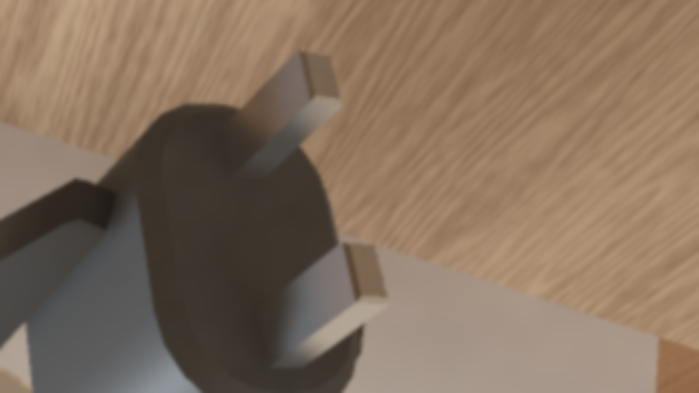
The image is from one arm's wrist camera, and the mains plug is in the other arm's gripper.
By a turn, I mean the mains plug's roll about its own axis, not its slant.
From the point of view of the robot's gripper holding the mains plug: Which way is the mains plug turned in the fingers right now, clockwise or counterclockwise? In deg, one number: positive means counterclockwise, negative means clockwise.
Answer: -21

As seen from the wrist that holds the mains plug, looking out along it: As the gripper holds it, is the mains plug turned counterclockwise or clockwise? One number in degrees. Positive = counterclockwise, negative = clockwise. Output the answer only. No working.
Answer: -21
